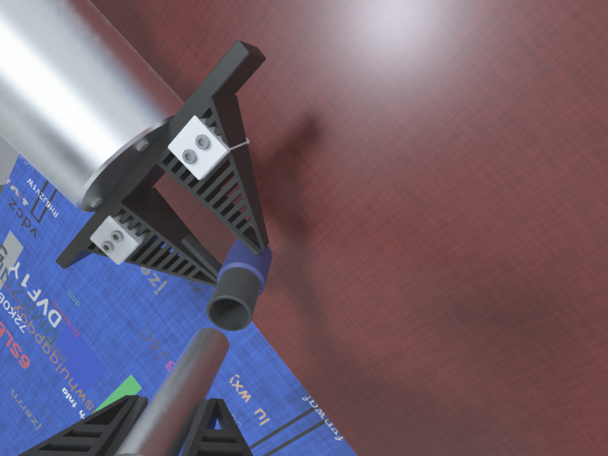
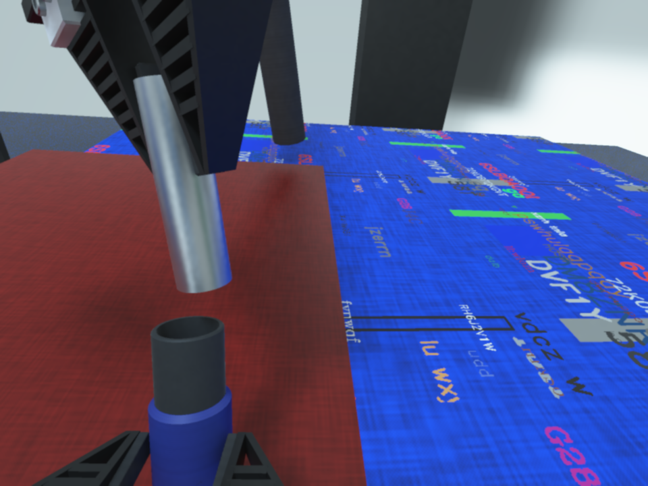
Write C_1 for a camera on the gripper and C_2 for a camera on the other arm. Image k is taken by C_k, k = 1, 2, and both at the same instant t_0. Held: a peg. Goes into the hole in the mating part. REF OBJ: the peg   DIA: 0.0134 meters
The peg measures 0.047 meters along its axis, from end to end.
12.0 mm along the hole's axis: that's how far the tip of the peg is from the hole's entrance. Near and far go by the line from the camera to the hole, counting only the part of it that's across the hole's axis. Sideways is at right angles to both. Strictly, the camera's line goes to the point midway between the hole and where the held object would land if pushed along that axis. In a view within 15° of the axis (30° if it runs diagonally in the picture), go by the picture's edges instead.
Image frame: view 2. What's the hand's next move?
Swing the peg's tail end 8° right and 6° away from the camera, pivoting on its leading end. Move the peg 4.3 mm left and 1.8 mm away from the camera. Then push it straight in.
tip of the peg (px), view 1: [210, 343]
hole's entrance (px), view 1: [228, 314]
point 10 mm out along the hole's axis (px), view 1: [221, 334]
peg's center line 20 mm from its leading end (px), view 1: [187, 385]
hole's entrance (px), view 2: [188, 326]
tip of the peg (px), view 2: [205, 281]
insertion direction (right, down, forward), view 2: [-0.02, 0.99, 0.14]
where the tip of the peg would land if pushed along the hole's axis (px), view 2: [206, 327]
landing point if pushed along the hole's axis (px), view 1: [220, 319]
